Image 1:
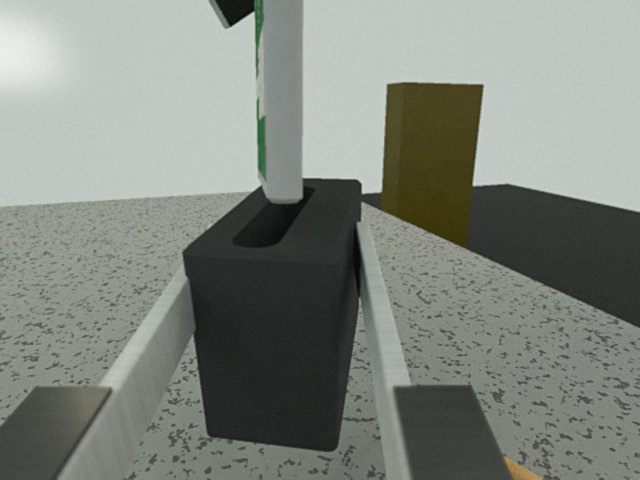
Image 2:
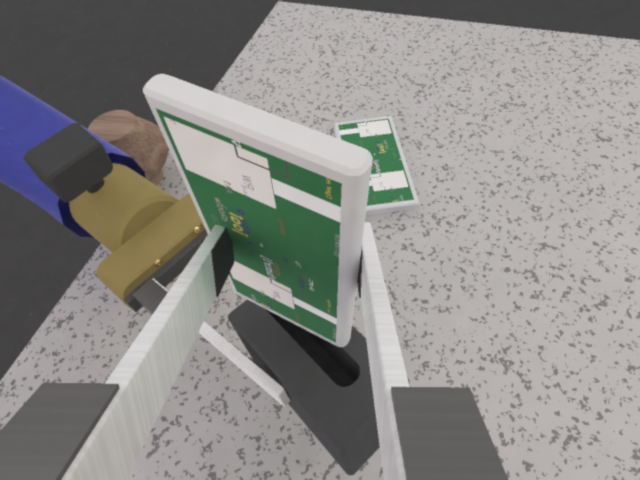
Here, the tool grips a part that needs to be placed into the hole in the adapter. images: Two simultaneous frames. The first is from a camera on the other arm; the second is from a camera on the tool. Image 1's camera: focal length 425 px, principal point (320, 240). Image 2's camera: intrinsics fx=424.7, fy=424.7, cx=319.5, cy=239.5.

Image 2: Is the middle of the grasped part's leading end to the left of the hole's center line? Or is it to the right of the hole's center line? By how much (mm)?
Left, 4.8 mm
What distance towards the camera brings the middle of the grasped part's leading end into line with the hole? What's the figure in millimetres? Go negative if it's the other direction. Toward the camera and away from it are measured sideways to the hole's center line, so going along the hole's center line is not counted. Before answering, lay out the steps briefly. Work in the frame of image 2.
Image 2: leading end at (290, 312), hole at (306, 331)
Image 1: leading end at (275, 188), hole at (281, 210)
Let g be the gap along the axis, d the offset away from image 2's camera, and s the offset to the right in image 2
s ≈ -4.8 mm
In image 2 it looks 12.3 mm out along the axis: 0.45 g + 0.89 d + 0.02 s = 12.3
In image 1 it looks 7.4 mm out along the axis: 0.96 g - 0.23 d + 0.18 s = 7.4
Solving: g = 10.7 mm, d = 8.5 mm
Final answer: 8.5
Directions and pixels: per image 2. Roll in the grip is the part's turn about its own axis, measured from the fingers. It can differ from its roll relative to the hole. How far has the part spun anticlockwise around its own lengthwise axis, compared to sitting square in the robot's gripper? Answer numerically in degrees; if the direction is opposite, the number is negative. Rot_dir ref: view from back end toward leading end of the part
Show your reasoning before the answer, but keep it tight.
Across its leading end, its midline runs from (238, 285) to (346, 340)
Square in the fingers, that would run from (227, 311) to (352, 312)
So it's rolled about 28° clockwise
Final answer: -28
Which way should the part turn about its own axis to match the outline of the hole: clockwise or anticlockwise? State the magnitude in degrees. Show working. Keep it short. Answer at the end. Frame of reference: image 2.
Across its leading end, its midline runs from (238, 285) to (346, 340)
Matched to the hole, that would run from (252, 271) to (332, 358)
So it's rolled about 20° anticlockwise
Final answer: Clockwise, 20°
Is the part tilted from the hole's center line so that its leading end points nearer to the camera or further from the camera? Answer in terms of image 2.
Further
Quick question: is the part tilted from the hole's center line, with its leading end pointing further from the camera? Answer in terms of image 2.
Yes
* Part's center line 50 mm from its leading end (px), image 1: (274, 29)
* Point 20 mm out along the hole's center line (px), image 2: (300, 314)
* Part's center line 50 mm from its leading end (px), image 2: (280, 267)
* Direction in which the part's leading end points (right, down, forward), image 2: [0.02, 0.52, 0.85]
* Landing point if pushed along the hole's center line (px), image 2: (293, 321)
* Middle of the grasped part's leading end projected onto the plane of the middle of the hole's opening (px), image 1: (277, 218)
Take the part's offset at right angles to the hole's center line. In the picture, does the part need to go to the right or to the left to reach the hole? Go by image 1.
It needs to go to the right.
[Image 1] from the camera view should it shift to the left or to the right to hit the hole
to the right
